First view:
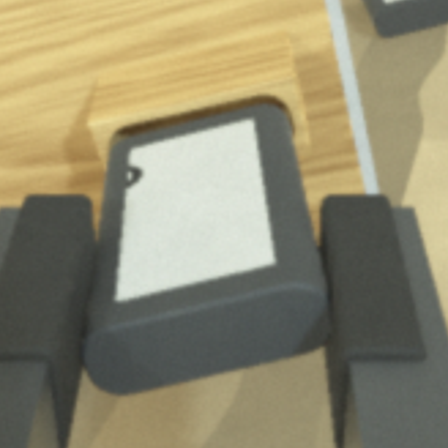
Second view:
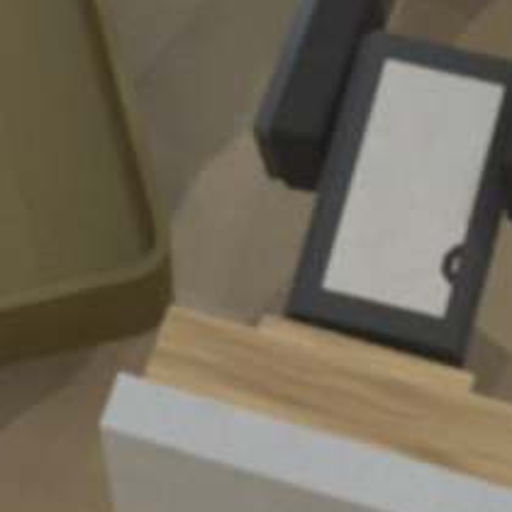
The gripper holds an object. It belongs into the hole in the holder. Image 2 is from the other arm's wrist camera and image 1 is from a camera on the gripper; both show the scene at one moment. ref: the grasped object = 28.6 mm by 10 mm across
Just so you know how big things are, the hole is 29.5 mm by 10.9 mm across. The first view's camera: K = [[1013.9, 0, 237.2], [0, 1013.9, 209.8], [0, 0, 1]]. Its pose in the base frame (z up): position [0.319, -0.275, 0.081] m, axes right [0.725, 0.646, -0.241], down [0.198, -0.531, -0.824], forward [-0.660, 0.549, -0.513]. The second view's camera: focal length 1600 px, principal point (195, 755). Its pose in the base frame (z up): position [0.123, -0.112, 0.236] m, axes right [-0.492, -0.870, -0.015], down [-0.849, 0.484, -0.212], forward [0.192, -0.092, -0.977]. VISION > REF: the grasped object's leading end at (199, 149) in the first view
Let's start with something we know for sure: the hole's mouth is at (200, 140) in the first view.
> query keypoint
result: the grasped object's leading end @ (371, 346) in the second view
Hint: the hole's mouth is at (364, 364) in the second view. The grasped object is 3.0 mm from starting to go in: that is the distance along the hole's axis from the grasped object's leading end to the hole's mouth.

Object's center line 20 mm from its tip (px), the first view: (202, 213)
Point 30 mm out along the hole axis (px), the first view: (196, 247)
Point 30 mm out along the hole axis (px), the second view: (420, 194)
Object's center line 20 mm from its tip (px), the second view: (403, 230)
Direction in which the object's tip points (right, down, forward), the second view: [-0.27, 0.95, -0.17]
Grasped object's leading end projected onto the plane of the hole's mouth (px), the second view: (365, 364)
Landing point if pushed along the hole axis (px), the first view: (200, 140)
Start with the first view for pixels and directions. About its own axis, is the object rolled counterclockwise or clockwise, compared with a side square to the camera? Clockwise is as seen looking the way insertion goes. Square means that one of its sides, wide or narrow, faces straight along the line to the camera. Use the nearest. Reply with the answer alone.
Counterclockwise
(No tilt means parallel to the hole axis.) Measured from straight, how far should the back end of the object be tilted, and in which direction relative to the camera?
2°, away from the camera
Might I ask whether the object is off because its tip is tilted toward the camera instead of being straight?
No
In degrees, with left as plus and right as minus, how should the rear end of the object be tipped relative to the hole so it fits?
+2°
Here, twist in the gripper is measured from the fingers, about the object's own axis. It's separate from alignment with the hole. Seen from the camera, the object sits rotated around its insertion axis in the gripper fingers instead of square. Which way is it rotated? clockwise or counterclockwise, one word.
counterclockwise
